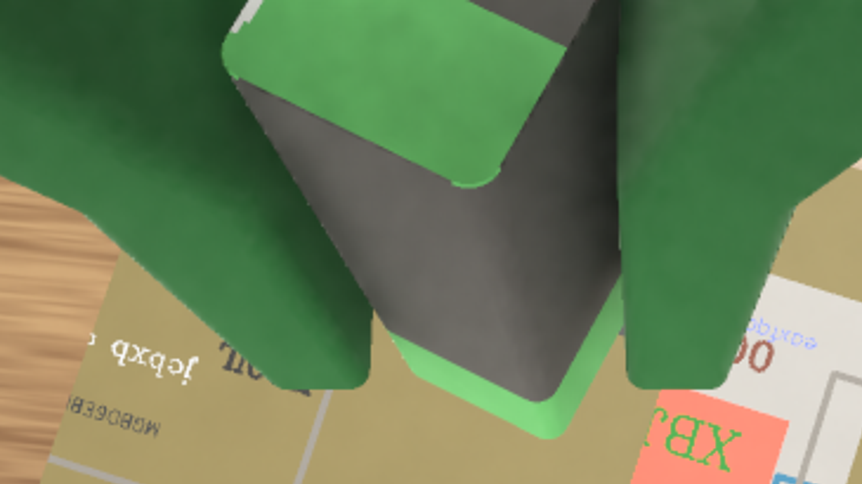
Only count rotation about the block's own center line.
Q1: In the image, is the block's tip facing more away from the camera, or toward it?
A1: away

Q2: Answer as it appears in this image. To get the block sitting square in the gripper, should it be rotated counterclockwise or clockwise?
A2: counterclockwise

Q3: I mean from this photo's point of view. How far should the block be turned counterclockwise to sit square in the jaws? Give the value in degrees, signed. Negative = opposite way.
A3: +27
